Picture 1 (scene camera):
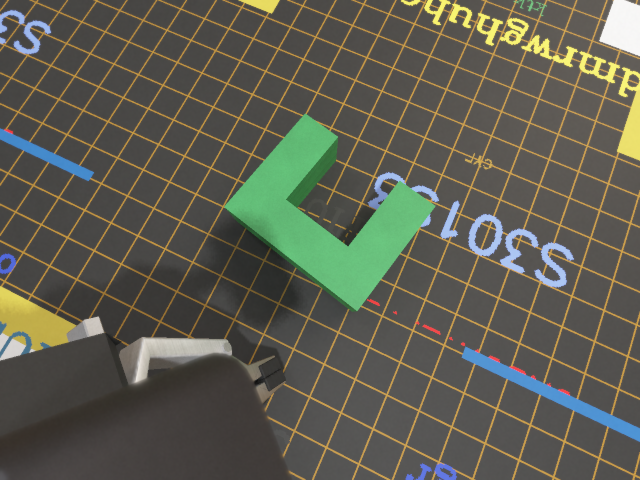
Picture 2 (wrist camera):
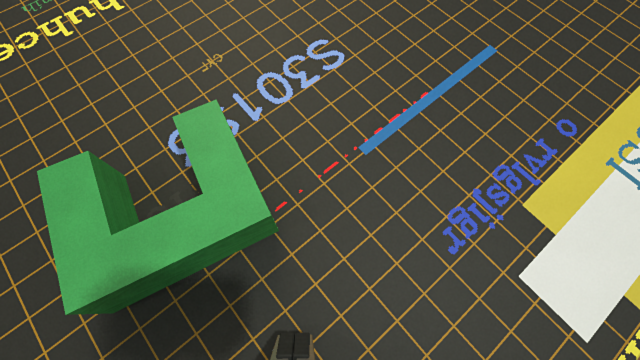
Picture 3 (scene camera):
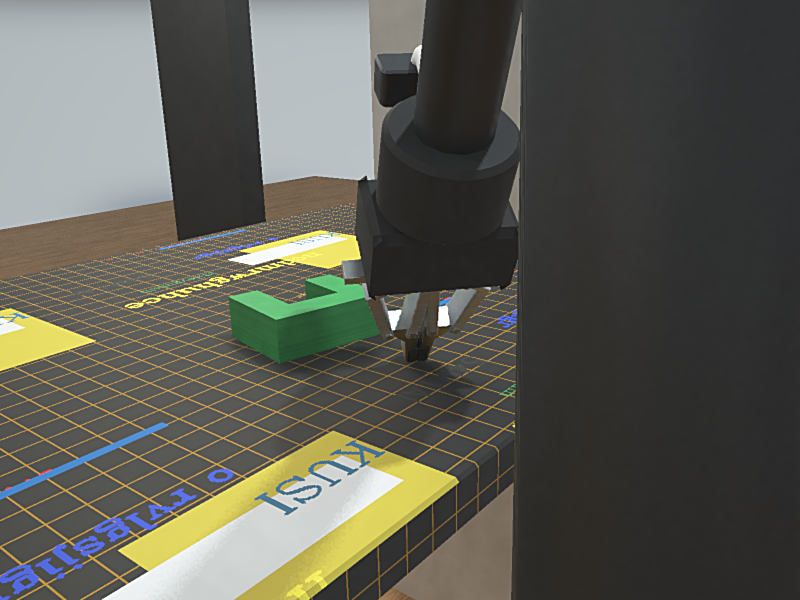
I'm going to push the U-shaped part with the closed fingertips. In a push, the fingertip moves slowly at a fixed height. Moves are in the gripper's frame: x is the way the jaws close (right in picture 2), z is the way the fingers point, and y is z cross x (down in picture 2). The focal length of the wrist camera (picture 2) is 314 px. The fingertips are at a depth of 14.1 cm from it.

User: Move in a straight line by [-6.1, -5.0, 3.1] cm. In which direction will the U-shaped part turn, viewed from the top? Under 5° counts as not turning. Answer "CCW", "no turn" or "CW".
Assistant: no turn
